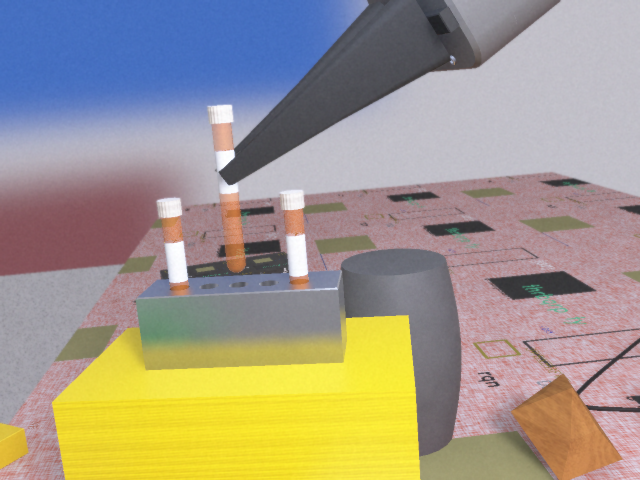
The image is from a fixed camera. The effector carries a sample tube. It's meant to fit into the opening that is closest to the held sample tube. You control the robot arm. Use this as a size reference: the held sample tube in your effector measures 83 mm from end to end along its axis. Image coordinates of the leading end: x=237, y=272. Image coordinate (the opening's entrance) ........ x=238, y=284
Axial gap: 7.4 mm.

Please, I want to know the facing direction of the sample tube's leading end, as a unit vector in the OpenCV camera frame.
[0.08, 0.97, 0.22]
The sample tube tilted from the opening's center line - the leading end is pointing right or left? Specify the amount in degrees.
0°
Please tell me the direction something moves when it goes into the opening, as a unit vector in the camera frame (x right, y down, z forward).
[0.08, 0.97, 0.22]
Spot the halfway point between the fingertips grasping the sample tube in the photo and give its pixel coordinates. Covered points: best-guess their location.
x=221, y=177
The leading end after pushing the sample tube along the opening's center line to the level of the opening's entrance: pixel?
x=238, y=286
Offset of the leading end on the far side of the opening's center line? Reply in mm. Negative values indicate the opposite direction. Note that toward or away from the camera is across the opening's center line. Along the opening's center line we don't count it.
-2.6
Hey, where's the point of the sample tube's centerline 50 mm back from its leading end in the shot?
x=226, y=174
